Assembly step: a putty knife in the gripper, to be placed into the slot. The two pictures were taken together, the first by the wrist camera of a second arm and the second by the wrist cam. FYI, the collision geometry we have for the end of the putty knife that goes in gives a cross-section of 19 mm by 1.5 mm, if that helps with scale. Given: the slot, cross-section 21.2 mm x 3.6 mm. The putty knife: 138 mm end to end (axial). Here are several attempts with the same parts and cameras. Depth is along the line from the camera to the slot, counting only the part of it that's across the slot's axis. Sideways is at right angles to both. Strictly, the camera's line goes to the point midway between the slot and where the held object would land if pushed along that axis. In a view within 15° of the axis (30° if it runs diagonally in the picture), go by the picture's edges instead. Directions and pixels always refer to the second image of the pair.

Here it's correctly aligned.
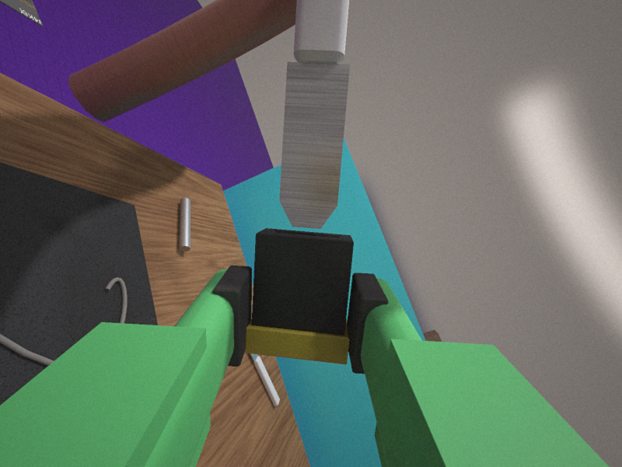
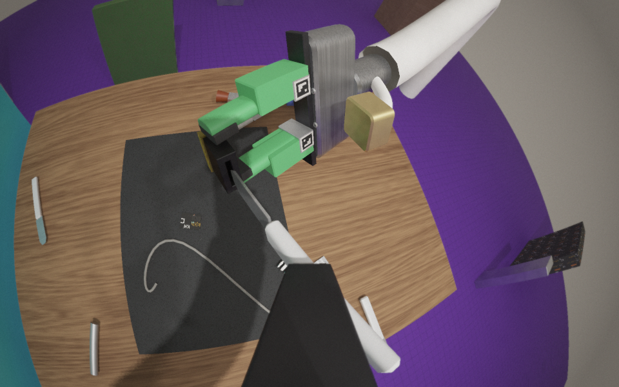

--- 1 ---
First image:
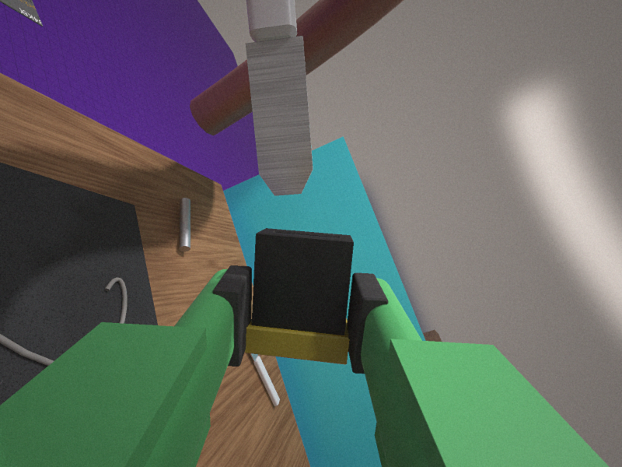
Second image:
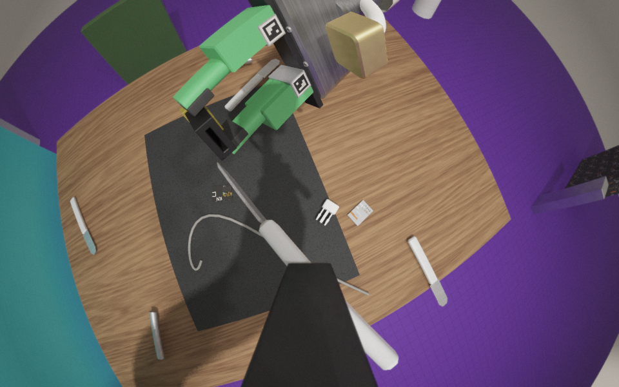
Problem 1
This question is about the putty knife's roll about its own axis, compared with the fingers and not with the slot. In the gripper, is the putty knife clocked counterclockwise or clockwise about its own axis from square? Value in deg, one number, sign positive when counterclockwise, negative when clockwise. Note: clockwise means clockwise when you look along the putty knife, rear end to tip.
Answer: 21
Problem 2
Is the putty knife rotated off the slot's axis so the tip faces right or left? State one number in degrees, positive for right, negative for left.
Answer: -2
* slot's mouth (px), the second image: (217,140)

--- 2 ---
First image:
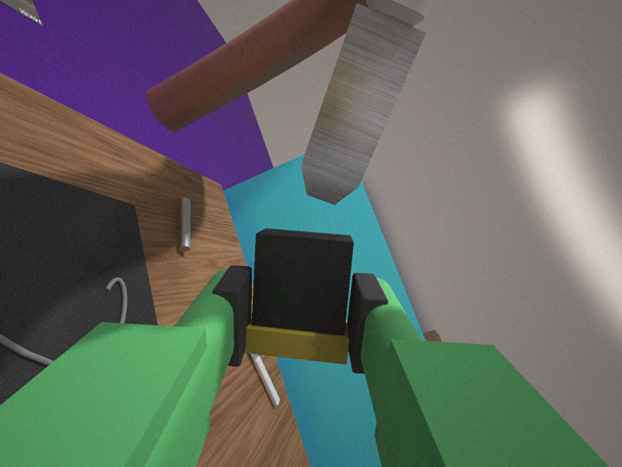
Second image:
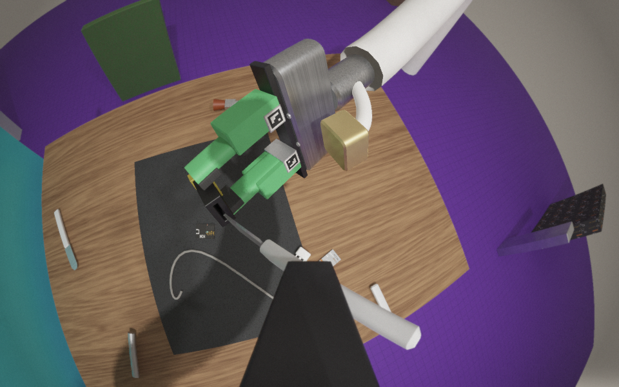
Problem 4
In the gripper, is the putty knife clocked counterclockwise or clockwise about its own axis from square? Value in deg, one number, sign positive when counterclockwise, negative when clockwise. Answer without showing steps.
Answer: 13
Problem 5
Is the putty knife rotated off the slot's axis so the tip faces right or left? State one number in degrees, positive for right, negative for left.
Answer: -11
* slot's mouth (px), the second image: (221,212)

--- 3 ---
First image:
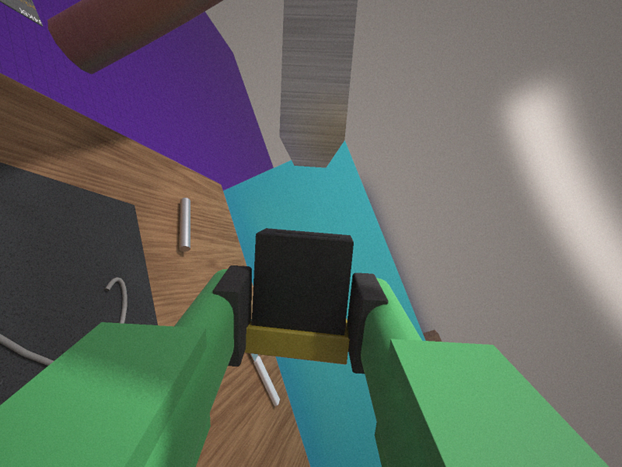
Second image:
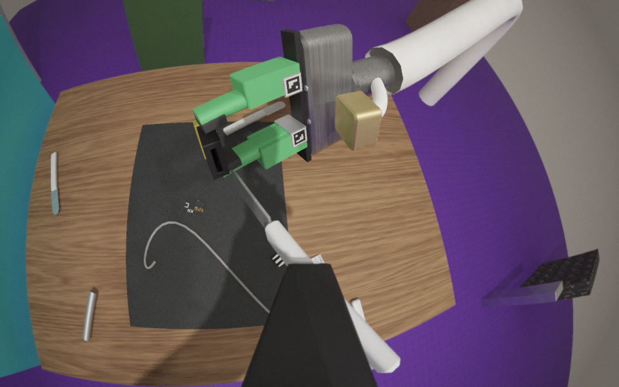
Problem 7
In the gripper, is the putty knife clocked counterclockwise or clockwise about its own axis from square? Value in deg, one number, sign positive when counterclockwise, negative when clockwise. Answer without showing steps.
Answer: 0
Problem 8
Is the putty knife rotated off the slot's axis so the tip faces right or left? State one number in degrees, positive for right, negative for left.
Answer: -7
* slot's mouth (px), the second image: (216,161)

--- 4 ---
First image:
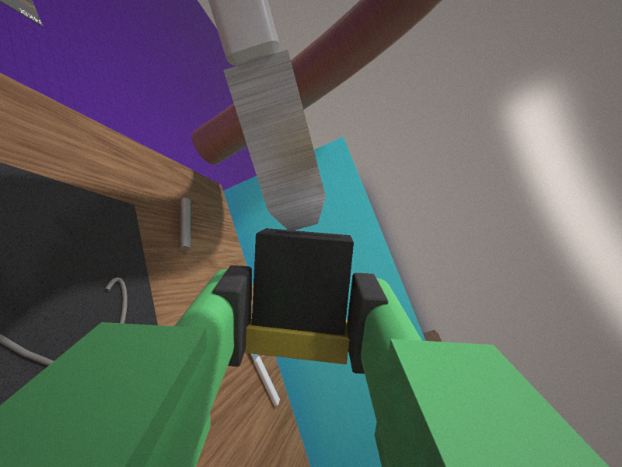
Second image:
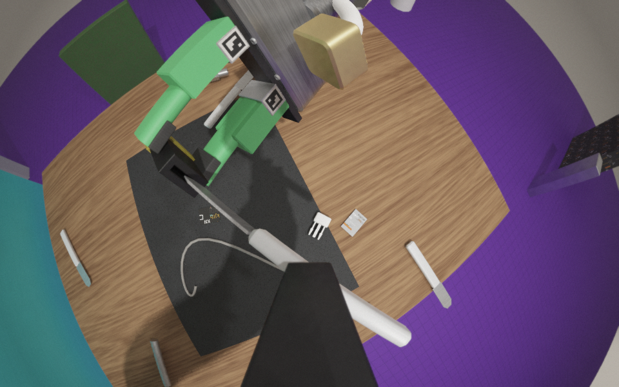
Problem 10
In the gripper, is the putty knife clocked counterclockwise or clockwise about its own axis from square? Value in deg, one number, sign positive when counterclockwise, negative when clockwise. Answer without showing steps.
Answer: 28
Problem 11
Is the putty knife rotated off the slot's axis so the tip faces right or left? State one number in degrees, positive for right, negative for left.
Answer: -13
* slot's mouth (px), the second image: (185,177)

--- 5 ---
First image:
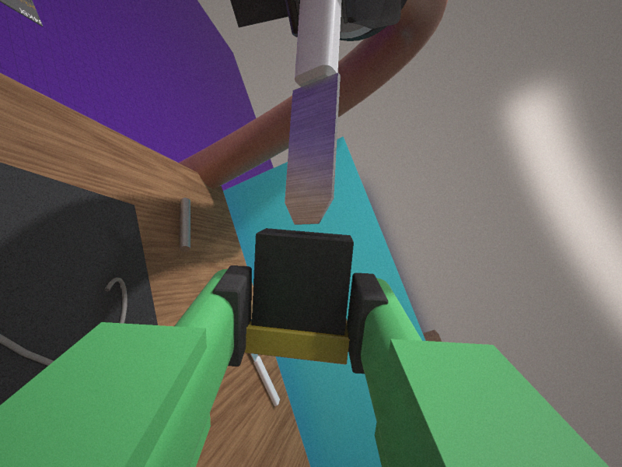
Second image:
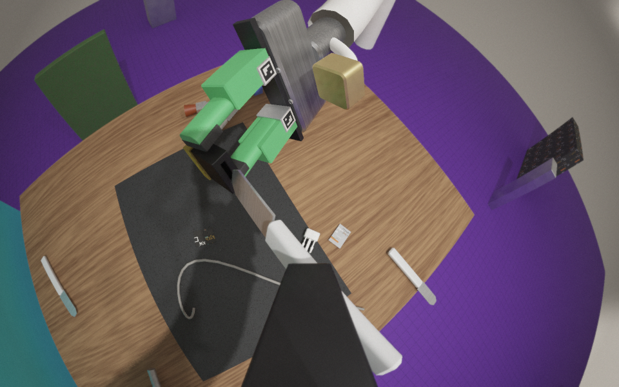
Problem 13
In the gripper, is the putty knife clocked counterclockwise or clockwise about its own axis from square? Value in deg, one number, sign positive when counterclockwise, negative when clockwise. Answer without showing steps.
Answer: -18
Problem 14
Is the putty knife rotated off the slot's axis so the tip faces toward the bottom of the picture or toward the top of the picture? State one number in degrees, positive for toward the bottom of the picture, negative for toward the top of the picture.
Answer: -15
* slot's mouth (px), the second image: (230,173)
